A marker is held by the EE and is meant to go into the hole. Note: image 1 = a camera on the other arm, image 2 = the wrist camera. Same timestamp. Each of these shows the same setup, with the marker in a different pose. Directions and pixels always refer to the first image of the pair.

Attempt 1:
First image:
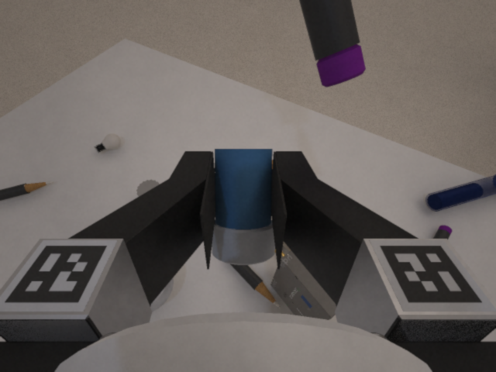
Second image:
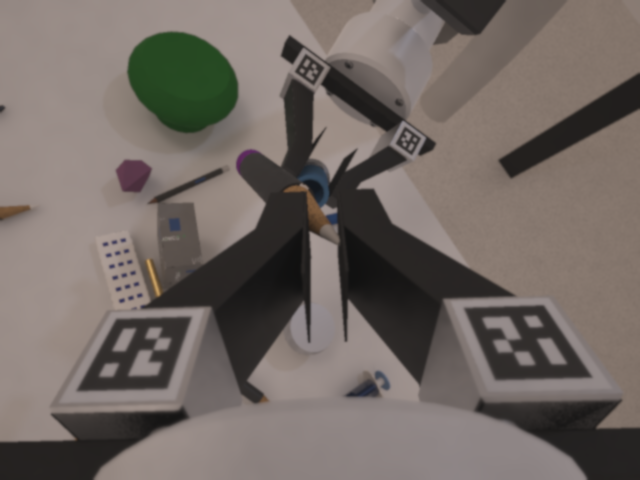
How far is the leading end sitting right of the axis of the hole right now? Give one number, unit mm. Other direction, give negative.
33.0

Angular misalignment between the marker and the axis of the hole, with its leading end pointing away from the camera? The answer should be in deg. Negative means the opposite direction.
15

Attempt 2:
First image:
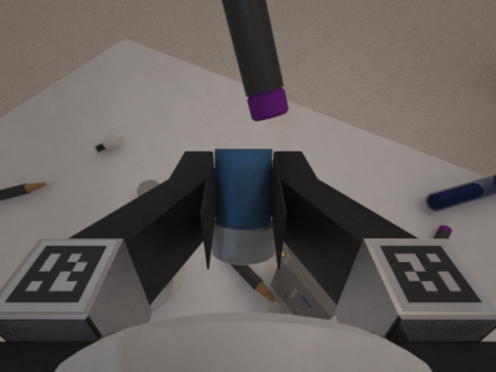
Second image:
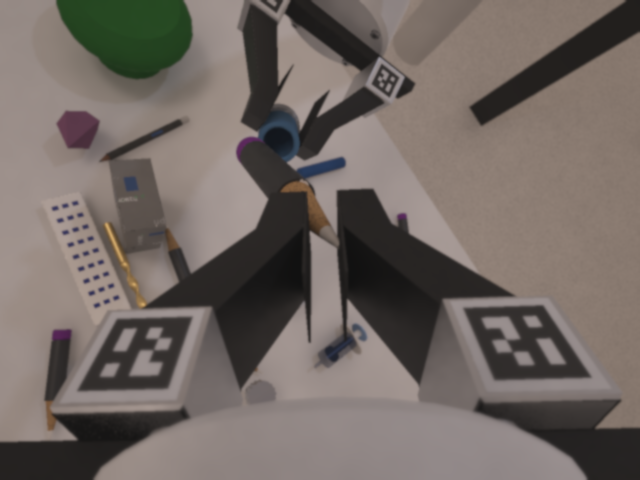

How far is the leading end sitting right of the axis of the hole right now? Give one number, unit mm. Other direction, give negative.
9.7

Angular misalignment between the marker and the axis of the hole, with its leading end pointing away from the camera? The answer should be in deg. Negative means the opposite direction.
11

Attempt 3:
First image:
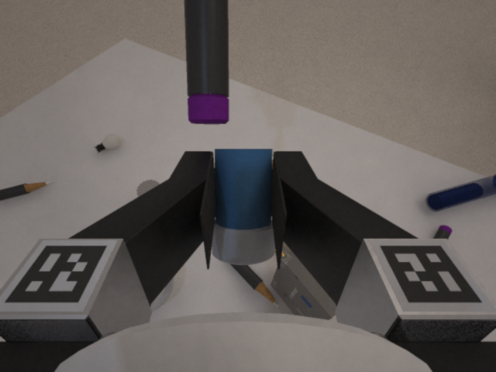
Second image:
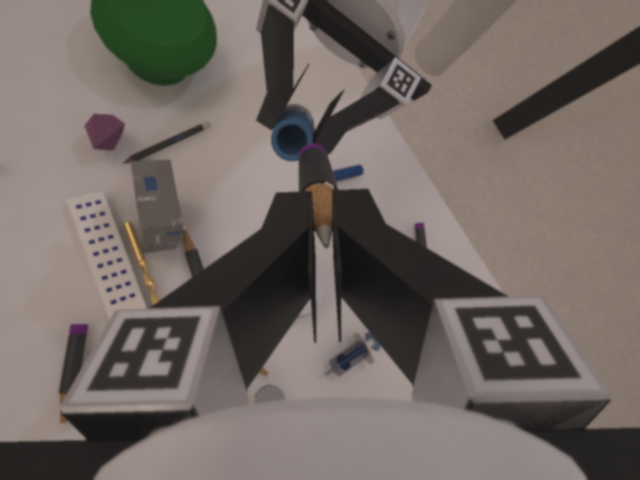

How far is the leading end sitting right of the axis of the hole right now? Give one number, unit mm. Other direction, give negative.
-11.8

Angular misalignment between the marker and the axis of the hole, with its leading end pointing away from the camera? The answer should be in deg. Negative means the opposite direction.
3

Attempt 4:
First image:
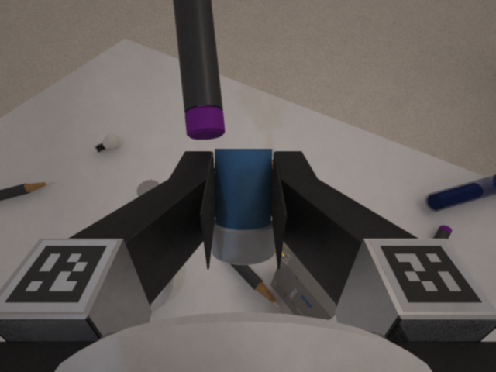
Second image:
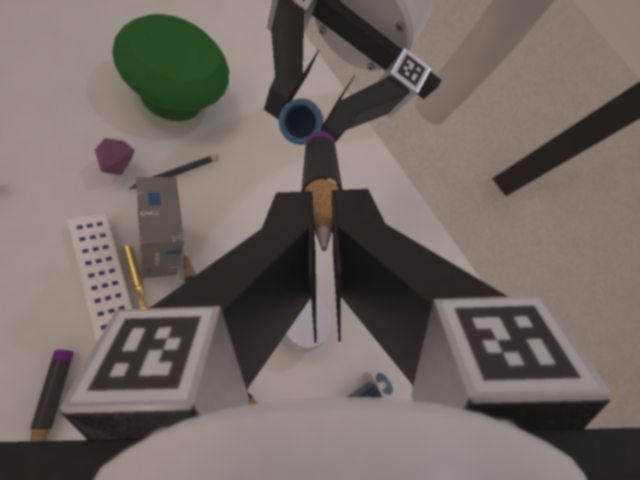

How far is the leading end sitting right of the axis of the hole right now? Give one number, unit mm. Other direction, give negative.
-13.1

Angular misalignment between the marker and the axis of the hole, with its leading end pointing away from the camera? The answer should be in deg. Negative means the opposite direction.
-11

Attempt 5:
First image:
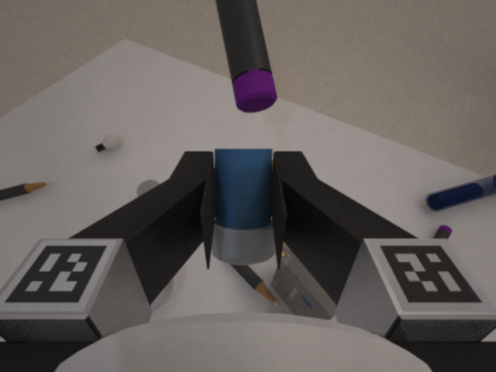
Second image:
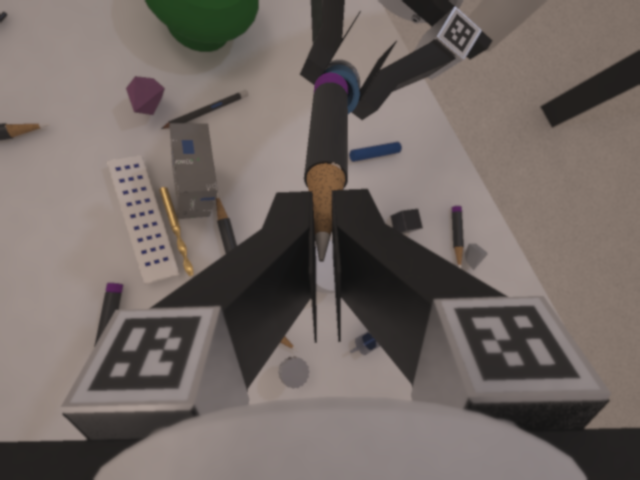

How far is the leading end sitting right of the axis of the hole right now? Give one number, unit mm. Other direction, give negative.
4.7

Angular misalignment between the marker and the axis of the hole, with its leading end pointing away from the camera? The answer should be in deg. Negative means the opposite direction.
-15
